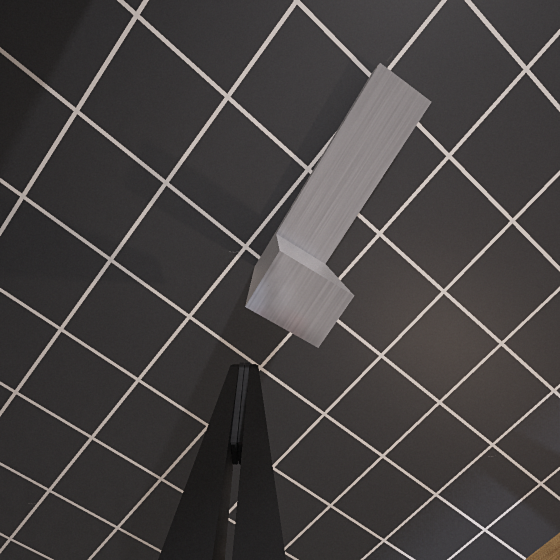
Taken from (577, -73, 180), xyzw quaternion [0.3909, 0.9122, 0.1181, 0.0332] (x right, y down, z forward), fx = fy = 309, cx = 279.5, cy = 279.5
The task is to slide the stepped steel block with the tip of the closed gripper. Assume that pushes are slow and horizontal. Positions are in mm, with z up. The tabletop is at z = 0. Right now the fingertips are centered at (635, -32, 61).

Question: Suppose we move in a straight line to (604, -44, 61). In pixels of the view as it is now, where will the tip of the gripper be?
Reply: (275, 303)

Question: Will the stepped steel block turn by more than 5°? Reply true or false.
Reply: false
